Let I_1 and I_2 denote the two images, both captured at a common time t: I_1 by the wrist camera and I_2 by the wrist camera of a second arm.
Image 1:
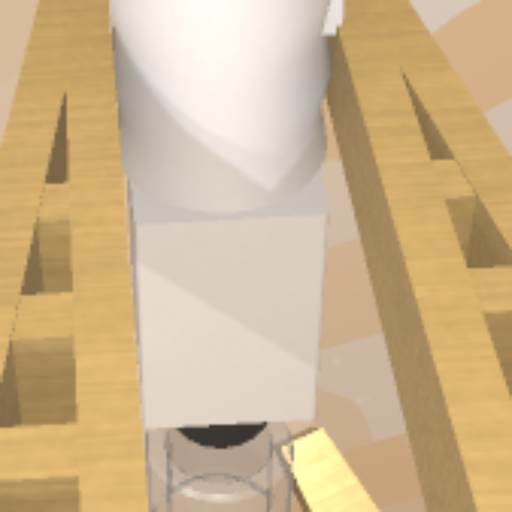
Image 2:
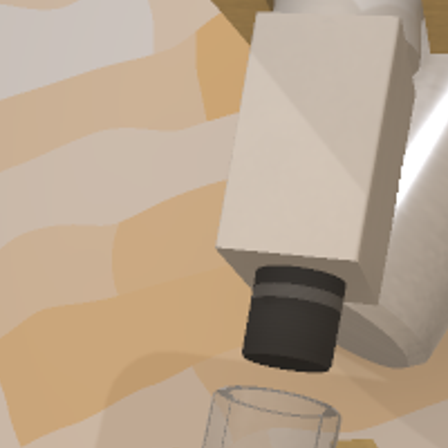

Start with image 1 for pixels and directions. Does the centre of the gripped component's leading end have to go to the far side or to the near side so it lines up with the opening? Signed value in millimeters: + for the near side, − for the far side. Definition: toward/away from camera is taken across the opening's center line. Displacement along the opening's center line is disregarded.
0.0
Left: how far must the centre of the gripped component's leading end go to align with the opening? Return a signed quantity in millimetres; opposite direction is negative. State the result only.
0.0
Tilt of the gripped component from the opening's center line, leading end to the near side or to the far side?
far side
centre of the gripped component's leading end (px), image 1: [218, 407]
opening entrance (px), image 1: [218, 440]
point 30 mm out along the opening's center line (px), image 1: [218, 132]
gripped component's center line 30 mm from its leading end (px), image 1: [219, 110]
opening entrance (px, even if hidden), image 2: [277, 402]
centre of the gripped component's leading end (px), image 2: [285, 363]
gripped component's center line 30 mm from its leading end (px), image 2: [345, 28]
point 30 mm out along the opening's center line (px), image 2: [343, 79]
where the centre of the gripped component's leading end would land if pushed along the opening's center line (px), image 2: [277, 402]
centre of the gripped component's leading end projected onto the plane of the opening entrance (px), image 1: [218, 440]
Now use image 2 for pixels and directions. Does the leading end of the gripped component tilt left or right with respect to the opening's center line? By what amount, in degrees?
right, 1 degree
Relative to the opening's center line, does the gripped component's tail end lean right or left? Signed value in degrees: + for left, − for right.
1
